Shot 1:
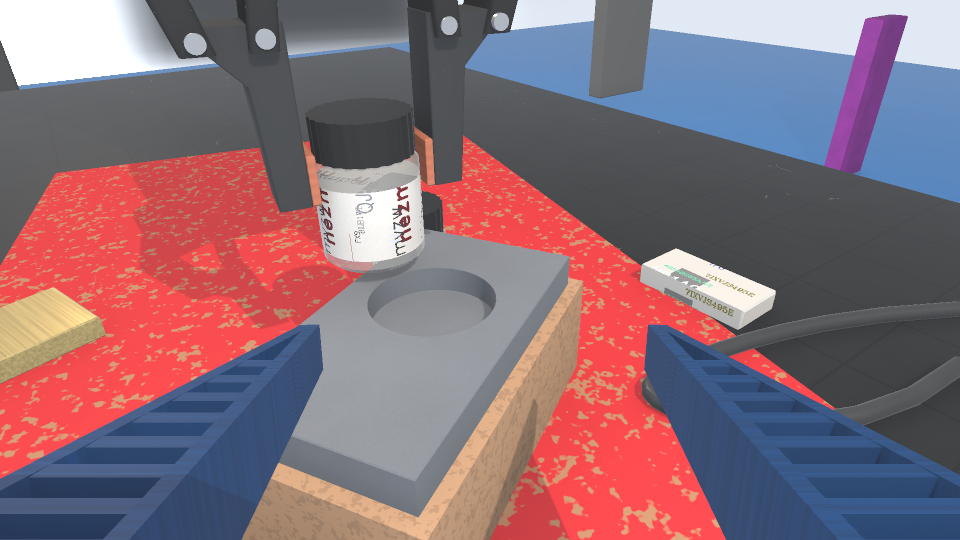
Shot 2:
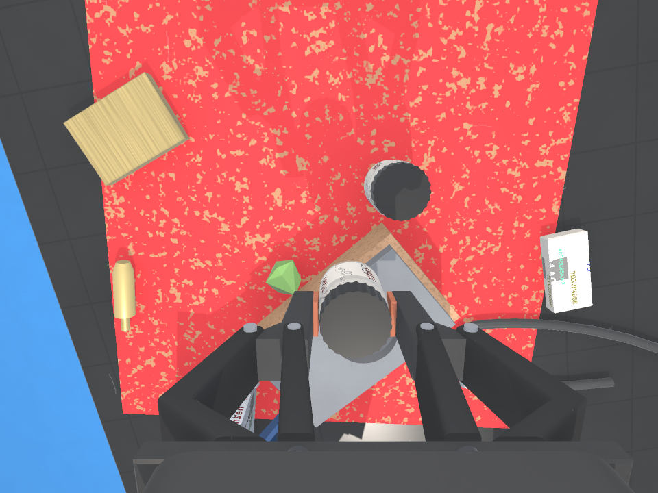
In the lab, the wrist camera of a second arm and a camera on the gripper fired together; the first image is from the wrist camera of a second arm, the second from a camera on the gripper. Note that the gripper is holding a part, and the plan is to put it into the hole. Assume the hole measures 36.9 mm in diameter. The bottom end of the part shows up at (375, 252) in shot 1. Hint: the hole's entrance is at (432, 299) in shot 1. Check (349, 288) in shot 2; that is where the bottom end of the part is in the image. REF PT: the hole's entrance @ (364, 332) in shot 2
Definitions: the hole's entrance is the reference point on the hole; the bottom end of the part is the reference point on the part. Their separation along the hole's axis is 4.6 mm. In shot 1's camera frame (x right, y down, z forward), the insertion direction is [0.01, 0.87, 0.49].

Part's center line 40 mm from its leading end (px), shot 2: (355, 321)
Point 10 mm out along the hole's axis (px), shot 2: (365, 341)
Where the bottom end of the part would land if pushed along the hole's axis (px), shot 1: (377, 264)
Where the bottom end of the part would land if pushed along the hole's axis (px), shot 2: (349, 285)
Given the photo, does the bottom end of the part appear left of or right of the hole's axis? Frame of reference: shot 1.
Left
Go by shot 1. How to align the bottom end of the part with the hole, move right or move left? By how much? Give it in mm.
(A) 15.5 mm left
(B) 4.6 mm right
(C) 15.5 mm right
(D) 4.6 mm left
C
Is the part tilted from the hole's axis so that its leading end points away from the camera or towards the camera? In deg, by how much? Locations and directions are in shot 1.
0 degrees
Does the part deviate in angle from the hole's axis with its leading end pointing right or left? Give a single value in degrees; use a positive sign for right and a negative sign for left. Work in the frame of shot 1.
0
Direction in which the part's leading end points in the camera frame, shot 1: [0.01, 0.87, 0.49]
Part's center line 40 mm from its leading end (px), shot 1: (361, 126)
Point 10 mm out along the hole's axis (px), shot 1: (430, 268)
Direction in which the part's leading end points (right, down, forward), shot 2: [0.00, -0.23, 0.97]
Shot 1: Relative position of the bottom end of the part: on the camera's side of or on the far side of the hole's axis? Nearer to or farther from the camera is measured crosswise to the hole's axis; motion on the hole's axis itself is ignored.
Far side
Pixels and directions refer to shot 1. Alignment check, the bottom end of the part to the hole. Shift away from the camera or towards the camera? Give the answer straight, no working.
Towards
